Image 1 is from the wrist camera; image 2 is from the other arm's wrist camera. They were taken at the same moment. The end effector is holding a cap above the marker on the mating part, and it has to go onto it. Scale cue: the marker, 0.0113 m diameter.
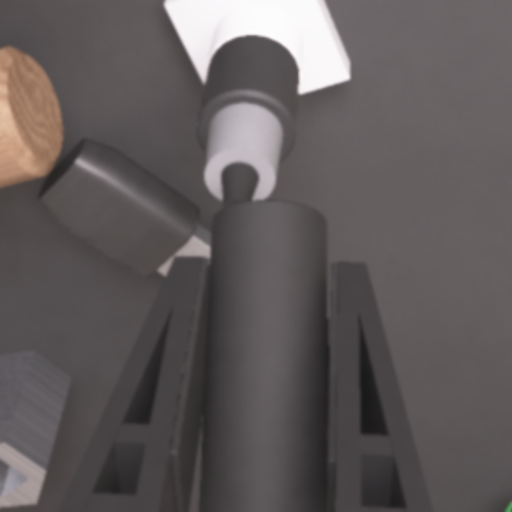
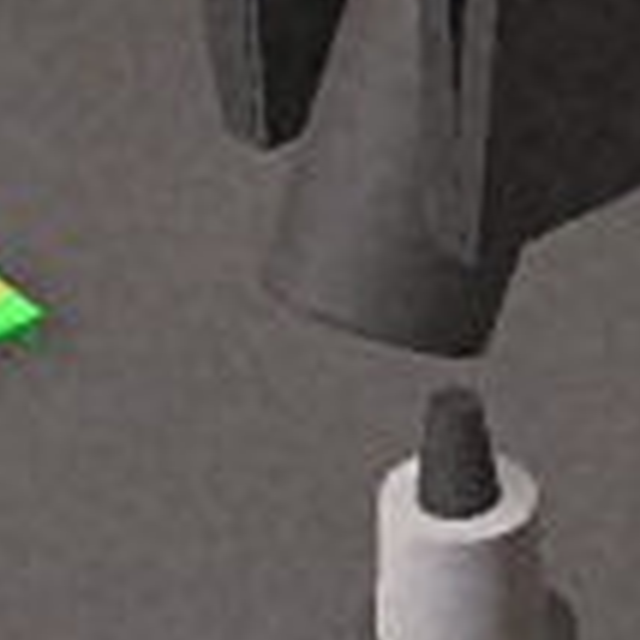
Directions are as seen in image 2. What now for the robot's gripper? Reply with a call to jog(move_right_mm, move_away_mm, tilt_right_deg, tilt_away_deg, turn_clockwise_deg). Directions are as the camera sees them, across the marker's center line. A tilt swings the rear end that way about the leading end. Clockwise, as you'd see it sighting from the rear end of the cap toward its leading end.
jog(5.0, -2.3, -21, -21, 0)
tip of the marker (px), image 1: x=235, y=208
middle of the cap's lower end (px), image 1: x=269, y=220
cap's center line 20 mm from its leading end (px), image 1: x=266, y=372
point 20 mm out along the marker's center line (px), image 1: x=221, y=310
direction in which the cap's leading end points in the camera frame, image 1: [0.02, -0.88, 0.47]
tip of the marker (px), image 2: x=454, y=401
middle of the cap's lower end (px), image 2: x=370, y=315
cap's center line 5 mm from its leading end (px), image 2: x=395, y=240
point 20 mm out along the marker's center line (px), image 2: x=443, y=123
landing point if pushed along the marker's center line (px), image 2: x=374, y=385
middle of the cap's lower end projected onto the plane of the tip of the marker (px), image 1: x=271, y=196
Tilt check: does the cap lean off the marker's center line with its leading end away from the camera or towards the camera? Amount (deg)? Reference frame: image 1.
29.3 degrees towards
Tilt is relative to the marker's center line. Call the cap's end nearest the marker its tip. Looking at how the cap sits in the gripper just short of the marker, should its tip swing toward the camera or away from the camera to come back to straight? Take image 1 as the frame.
Its tip should swing 29.3° away from the camera.
